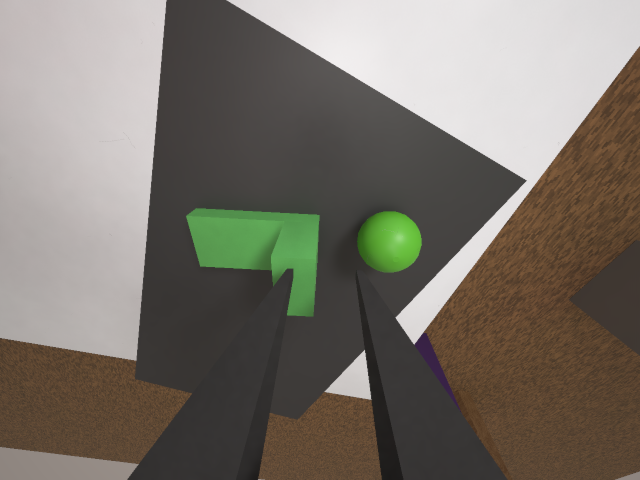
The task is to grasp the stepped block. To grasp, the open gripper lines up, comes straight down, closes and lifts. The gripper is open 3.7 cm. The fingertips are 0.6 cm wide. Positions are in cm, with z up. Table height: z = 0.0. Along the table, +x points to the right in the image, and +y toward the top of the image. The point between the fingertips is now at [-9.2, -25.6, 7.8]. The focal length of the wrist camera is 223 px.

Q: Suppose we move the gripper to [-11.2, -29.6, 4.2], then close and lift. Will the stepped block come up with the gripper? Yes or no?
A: Yes

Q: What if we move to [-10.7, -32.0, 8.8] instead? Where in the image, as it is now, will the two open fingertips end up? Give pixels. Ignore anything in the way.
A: [275, 351] and [327, 353]

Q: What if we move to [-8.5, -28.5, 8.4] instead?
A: [305, 313] and [363, 315]

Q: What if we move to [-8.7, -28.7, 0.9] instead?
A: [310, 252] and [350, 253]

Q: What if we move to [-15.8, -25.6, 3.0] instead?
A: [217, 232] and [264, 233]
